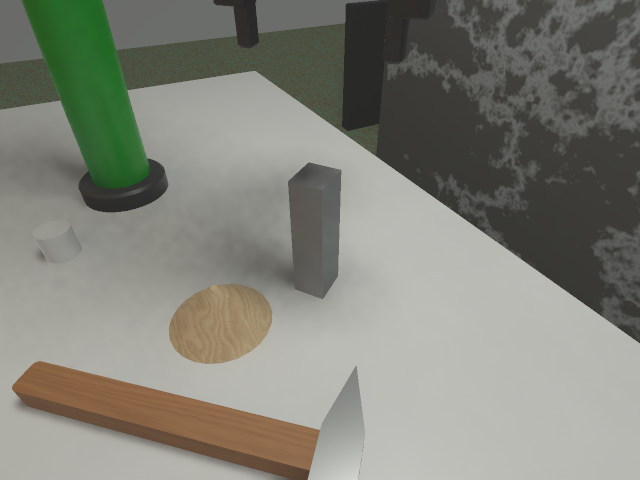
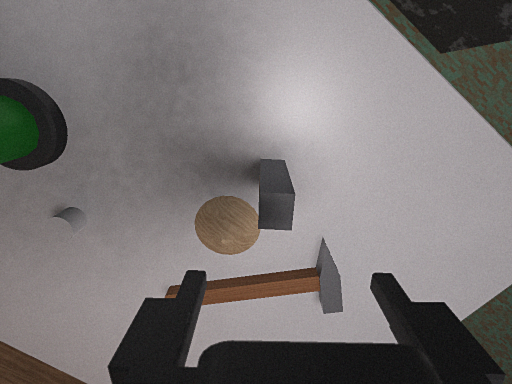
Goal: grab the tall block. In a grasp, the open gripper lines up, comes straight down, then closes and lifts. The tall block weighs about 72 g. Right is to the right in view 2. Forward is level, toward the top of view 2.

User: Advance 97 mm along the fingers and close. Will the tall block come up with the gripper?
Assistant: Yes.
